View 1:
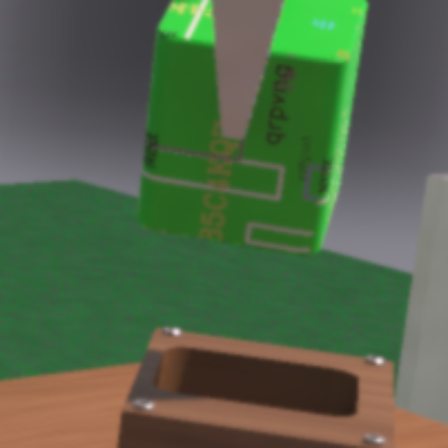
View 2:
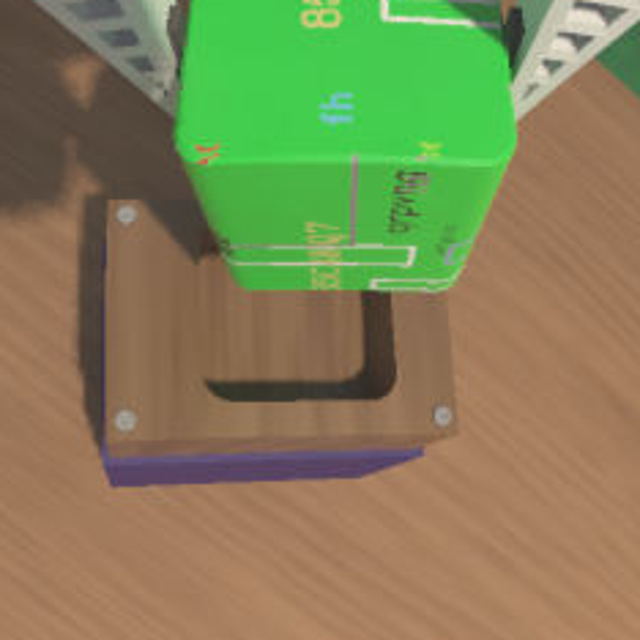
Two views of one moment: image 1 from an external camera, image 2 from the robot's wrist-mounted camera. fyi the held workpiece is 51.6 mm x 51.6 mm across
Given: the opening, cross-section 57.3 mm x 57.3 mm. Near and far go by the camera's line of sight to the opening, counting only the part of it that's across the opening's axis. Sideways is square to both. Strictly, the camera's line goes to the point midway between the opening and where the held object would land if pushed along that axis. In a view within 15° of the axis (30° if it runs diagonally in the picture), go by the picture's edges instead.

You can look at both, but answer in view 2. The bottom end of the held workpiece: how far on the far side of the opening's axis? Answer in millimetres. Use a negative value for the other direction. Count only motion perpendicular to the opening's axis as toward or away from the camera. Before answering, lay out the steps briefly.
View 2: leading end at (344, 189), opening at (299, 305)
View 1: leading end at (238, 205), opening at (257, 380)
Let g be the gap along the axis, d the offset away from view 2's camera, and s the offset to the right in view 2
s ≈ -6.6 mm
In view 2 it looks 28.8 mm out along the axis: 0.39 g + 0.92 d + 0.04 s = 28.8
In view 1 it looks 49.3 mm out along the axis: 0.97 g + 0.14 d + 0.2 s = 49.3
Solving: g = 50.7 mm, d = 10.1 mm
=> 10.1
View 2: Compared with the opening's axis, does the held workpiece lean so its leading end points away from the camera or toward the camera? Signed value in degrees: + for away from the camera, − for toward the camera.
9
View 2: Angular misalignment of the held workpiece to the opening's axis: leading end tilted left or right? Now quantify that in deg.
13° right
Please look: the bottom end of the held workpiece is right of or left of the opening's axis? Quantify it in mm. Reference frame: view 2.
6.6 mm left
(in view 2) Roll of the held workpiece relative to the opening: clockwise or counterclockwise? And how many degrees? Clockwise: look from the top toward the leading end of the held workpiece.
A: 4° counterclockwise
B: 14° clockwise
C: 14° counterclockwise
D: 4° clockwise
D
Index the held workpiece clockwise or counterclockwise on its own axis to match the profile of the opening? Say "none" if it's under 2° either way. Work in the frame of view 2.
Counterclockwise
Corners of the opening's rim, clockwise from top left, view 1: (166, 343), (359, 371), (357, 420), (149, 389)
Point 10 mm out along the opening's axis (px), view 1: (261, 347)
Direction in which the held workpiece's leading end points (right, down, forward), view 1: [-0.01, 0.88, 0.47]
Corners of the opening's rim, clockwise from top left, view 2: (199, 214), (384, 223), (398, 401), (202, 402)
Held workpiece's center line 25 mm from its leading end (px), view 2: (345, 133)
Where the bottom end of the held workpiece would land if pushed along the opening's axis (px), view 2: (296, 268)
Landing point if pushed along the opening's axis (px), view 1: (216, 374)
